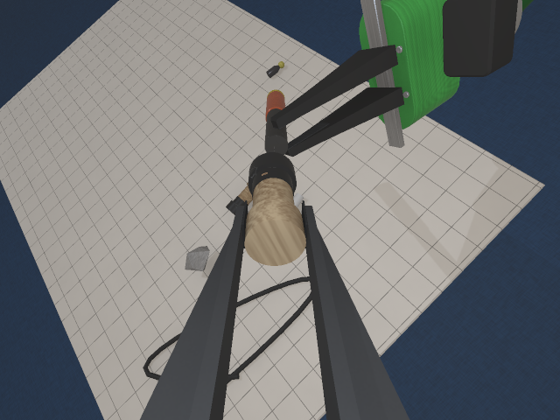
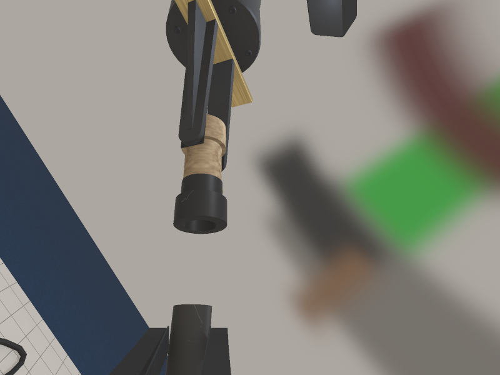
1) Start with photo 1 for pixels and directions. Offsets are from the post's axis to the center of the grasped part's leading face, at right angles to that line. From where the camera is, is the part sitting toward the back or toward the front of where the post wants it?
back
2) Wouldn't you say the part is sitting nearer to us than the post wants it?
No
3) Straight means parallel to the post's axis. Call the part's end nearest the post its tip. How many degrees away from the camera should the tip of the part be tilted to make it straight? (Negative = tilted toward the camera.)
2°
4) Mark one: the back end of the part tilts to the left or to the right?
right
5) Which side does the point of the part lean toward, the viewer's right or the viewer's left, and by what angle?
The viewer's left, 2°
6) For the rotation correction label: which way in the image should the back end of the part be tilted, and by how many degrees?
Left, 2°
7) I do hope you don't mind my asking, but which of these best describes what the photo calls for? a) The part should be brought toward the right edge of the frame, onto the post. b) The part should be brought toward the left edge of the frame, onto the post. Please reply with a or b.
a
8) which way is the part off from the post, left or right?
left
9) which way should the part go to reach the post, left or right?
right
